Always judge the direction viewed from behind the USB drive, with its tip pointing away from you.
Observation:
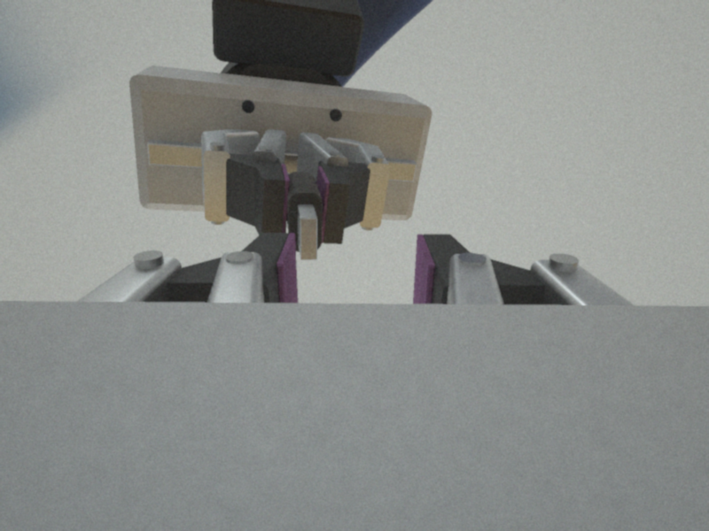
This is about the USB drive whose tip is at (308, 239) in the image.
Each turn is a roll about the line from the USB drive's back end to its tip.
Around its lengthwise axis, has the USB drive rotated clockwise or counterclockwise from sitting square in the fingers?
clockwise
